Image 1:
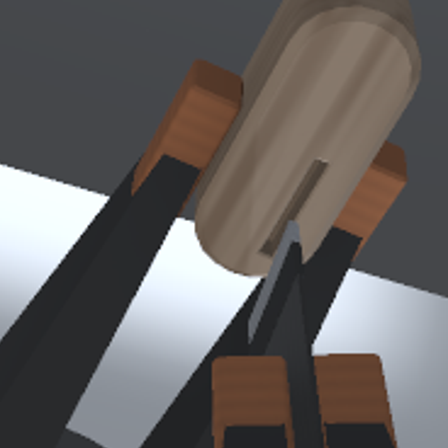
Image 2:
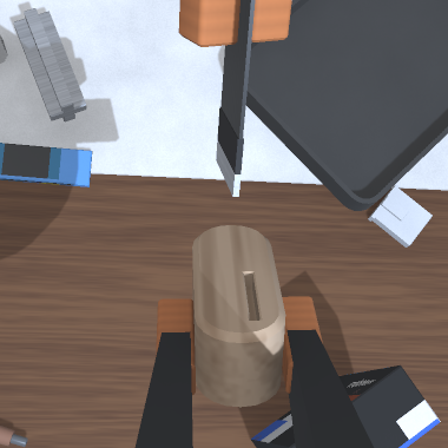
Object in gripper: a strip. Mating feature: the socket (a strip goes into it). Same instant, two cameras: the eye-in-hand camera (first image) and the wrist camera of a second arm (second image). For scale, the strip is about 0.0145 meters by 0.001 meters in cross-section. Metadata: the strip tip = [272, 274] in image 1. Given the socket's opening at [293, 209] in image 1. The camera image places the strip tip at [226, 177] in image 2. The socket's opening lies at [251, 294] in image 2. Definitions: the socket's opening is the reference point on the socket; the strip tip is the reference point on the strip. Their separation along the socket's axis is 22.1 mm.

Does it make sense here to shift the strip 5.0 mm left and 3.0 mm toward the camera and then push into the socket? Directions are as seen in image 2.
Not yet. That move goes the wrong way. Swing the strip's back end 3° left, pivoting on its tip. Roll it 9° clockwise, as seen from its back end. Move the strip 5.0 mm right and 3.0 mm toward the camera. Then guide it straight in.
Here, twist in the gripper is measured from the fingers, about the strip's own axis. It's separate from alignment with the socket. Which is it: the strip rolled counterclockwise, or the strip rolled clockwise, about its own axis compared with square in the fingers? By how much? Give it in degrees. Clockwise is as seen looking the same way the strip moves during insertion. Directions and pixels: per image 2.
Clockwise, 18°
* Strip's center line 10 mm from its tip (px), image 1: [277, 328]
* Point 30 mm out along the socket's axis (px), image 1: [297, 354]
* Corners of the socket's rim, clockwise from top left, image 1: [315, 159], [328, 164], [272, 258], [259, 252]
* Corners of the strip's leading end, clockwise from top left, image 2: [215, 160], [221, 160], [239, 196], [232, 197]
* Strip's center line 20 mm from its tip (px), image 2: [236, 61]
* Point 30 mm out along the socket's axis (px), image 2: [258, 141]
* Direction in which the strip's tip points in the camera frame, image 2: [-0.05, 0.84, 0.54]
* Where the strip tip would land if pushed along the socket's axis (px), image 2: [225, 284]
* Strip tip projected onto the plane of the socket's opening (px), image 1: [271, 174]
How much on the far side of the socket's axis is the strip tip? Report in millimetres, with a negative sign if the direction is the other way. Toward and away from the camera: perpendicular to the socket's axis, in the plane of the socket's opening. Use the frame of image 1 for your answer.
-5.2
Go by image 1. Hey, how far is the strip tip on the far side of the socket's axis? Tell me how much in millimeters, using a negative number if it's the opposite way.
-5.2
